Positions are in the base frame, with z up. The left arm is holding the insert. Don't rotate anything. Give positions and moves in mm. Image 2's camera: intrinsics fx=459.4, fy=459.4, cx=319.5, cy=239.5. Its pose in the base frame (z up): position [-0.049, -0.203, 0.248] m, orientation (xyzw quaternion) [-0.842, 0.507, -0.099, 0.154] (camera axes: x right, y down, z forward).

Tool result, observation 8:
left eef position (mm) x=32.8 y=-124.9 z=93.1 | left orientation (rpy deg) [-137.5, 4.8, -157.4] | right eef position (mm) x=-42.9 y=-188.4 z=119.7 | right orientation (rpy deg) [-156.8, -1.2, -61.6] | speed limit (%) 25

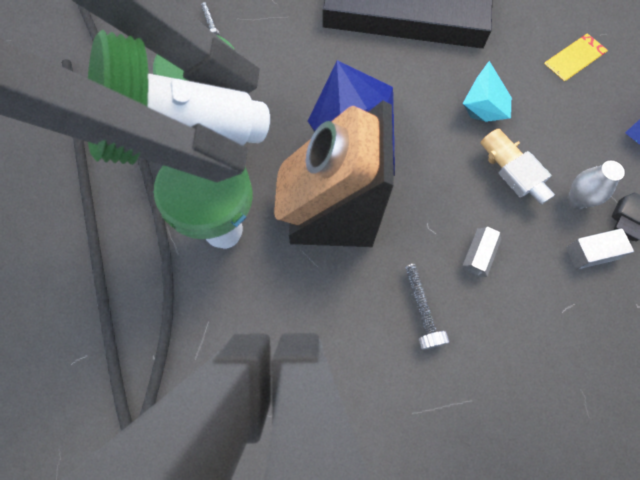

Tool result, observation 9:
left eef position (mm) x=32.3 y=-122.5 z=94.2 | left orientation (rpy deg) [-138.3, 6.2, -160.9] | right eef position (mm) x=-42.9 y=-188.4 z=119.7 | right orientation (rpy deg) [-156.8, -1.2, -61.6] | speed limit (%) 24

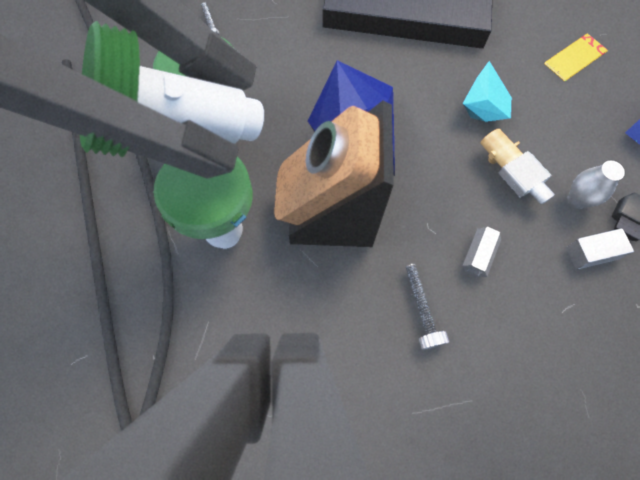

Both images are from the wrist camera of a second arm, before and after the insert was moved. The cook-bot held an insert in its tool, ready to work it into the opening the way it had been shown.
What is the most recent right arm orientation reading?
[-156.8, -1.2, -61.6]
